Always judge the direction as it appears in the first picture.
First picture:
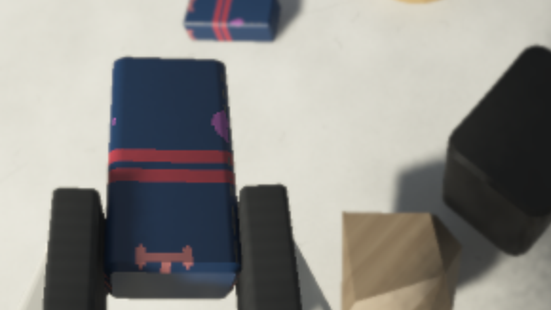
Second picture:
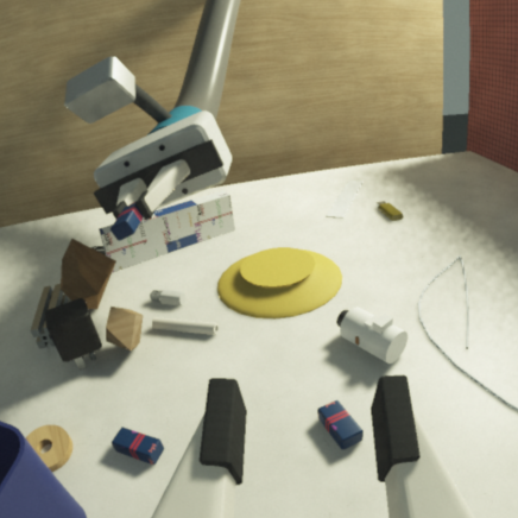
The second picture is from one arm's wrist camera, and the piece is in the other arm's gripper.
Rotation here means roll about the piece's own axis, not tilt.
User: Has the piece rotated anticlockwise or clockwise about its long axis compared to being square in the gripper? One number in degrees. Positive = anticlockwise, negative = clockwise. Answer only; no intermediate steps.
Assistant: -4
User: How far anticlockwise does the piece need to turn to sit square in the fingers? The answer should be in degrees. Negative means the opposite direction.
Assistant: 4
